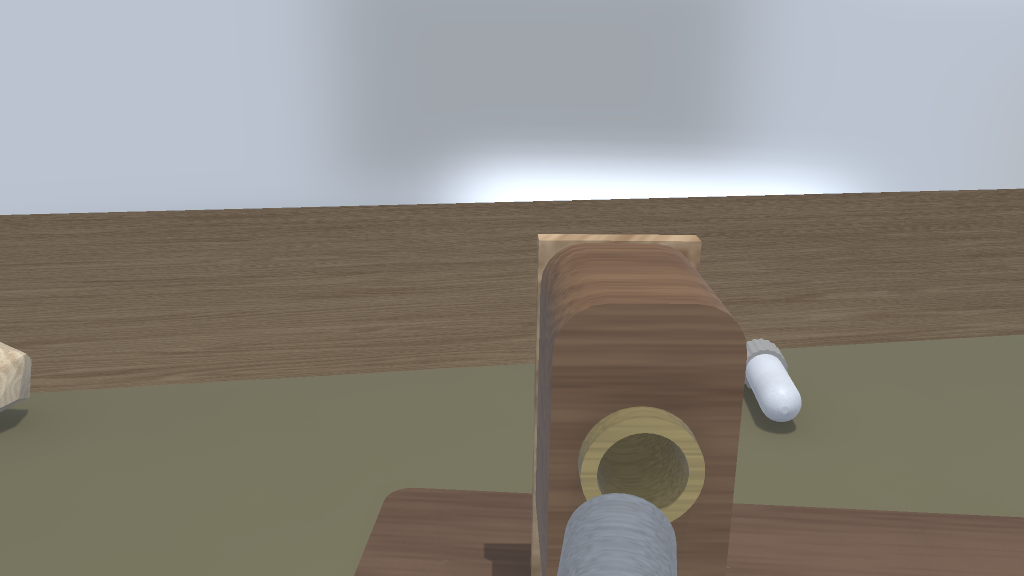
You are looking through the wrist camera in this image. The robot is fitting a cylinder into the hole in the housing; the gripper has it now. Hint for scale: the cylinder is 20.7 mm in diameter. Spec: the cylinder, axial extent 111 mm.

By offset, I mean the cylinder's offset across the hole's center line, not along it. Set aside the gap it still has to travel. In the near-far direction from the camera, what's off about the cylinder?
It's too near the camera.
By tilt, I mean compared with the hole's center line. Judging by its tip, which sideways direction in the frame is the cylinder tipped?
Right
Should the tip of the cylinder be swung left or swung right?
It should be swung left.
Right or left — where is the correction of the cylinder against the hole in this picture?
Right
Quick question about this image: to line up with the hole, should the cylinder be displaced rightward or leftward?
It should be displaced rightward.
